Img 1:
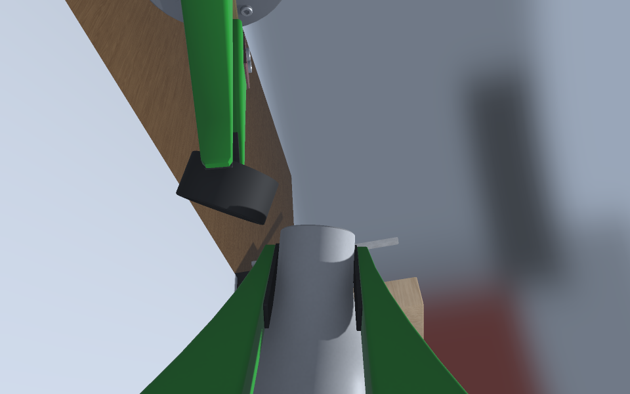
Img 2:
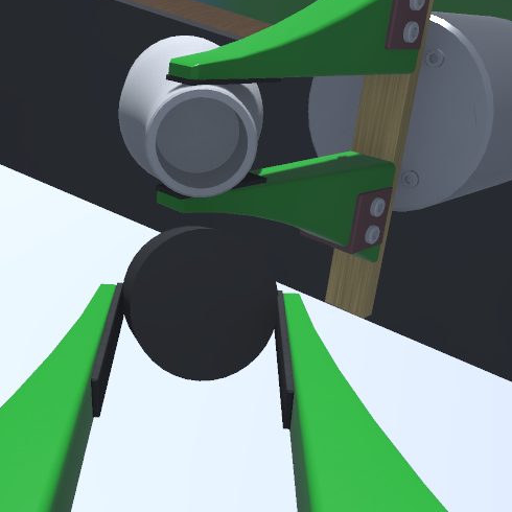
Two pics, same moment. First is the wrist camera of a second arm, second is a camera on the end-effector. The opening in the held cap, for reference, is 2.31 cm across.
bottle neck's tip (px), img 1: [317, 232]
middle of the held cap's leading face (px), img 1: [220, 210]
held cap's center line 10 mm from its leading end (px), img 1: [232, 179]
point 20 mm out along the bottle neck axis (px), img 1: [322, 169]
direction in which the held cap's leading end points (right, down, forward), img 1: [-0.33, 0.94, -0.13]
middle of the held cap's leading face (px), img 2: [190, 294]
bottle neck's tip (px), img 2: [201, 143]
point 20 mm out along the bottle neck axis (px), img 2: [209, 165]
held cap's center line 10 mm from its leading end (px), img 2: [201, 302]
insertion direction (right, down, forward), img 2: [-0.03, -0.26, 0.96]
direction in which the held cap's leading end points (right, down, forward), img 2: [-0.18, -0.01, 0.98]
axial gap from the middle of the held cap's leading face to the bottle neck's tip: 5.0 mm
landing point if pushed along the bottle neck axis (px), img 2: [189, 285]
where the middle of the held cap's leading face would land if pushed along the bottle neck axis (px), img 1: [218, 226]
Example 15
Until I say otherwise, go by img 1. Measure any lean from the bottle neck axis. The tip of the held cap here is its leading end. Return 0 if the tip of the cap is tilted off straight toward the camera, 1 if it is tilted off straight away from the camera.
1
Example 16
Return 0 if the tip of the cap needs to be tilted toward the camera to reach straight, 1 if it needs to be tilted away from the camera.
0
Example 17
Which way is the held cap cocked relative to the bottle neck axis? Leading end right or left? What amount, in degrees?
14.2 deg left
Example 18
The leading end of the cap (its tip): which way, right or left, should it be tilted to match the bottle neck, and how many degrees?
Right, 14.2°
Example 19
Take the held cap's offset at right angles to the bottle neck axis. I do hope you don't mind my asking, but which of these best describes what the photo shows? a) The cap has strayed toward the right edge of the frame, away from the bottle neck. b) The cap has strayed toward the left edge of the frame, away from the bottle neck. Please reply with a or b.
b
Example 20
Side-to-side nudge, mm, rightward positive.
29.6 mm
